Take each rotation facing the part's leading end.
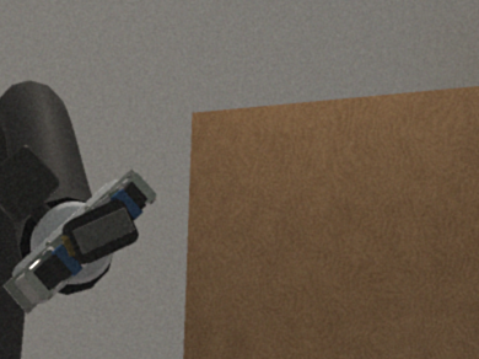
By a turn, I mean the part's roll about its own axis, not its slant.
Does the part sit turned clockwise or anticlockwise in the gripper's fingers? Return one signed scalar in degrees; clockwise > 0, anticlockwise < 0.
18
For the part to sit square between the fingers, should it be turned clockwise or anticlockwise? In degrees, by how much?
Anticlockwise, 18 degrees
